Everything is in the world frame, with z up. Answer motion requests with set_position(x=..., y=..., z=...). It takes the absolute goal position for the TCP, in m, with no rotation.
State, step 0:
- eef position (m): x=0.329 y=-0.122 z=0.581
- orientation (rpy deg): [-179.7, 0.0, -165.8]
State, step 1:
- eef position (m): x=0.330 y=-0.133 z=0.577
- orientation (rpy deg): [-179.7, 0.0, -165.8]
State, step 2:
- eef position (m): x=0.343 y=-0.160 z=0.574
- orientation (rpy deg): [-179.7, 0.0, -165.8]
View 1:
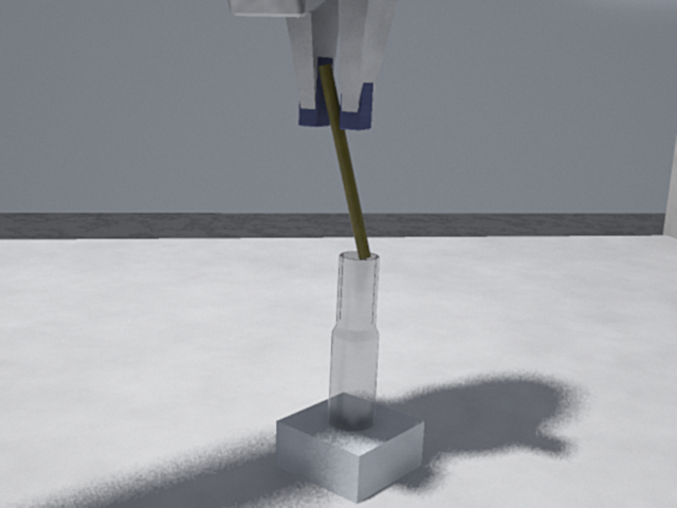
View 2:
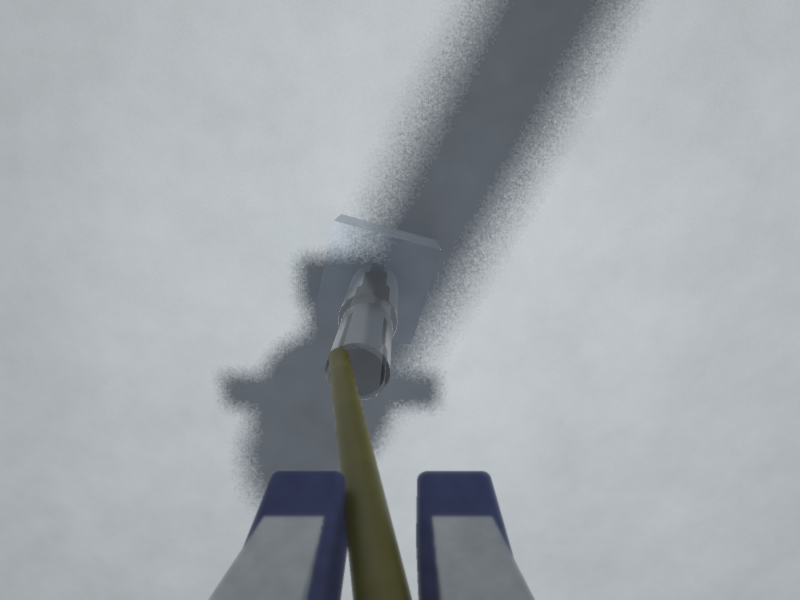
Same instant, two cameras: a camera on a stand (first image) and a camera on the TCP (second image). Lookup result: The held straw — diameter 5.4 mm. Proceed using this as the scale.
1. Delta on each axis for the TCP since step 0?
x=0.014 y=-0.038 z=-0.007
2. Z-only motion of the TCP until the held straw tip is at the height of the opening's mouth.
set_position(x=0.343, y=-0.160, z=0.573)
